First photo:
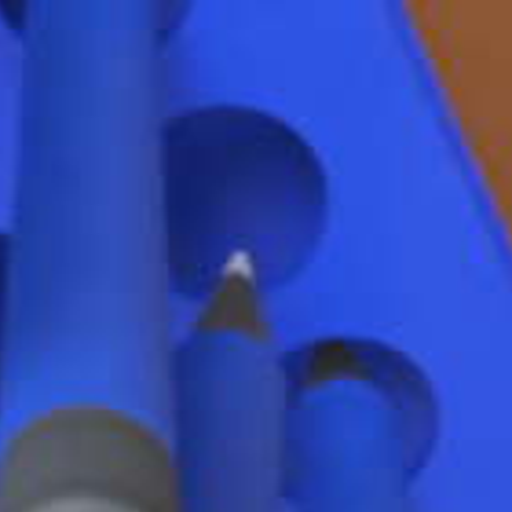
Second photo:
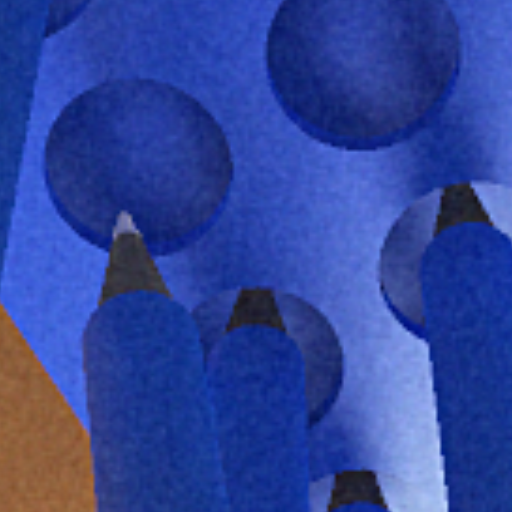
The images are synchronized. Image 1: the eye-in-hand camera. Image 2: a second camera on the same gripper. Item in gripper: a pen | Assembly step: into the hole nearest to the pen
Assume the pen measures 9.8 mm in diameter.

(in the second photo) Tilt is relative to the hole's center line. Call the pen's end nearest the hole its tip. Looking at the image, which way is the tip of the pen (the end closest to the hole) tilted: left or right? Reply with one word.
left
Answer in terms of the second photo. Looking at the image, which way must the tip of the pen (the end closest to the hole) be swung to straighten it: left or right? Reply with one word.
right
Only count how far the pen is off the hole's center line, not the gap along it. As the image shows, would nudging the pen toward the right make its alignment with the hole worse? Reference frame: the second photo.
No
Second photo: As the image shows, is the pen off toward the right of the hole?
No
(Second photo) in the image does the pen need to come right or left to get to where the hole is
right
